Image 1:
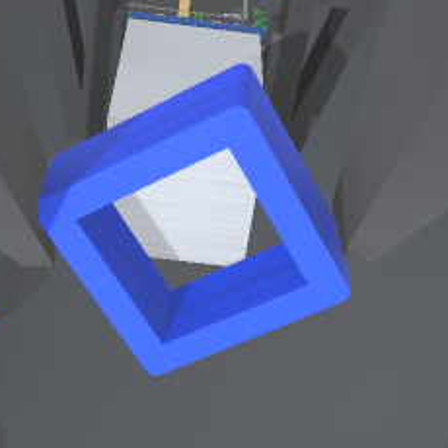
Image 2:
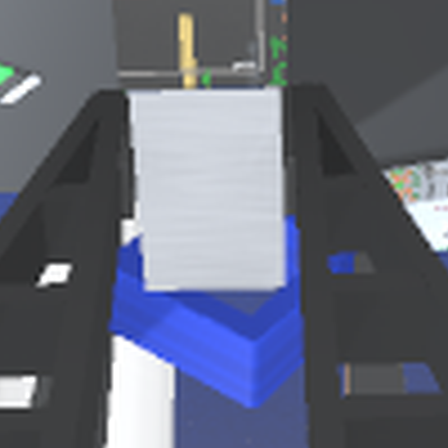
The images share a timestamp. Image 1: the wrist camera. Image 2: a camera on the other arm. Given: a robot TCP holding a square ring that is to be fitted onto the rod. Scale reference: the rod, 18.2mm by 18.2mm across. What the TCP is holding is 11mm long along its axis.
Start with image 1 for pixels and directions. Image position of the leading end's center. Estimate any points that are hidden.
(200, 201)

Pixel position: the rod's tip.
(178, 195)

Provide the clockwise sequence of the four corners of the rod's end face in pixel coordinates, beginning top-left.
(107, 116), (266, 135), (243, 267), (97, 251)

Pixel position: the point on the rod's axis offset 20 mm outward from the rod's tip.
(171, 290)

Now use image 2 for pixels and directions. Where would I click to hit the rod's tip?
(217, 244)

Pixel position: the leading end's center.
(237, 250)

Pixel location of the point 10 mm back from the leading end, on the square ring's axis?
(236, 306)

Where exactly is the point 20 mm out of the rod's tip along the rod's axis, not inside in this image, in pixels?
(223, 355)

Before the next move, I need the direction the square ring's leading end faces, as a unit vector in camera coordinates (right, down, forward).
[0.03, -0.88, -0.48]

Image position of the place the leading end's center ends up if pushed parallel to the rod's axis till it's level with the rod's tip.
(236, 244)

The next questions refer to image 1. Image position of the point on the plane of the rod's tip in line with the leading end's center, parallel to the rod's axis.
(200, 197)

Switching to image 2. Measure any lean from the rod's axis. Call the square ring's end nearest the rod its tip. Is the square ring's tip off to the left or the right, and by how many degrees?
The right, 3°

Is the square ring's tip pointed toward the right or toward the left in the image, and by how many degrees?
Toward the right, 3°

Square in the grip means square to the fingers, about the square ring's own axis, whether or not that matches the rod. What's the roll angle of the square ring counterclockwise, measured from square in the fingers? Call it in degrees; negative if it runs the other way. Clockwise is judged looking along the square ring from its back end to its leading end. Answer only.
29
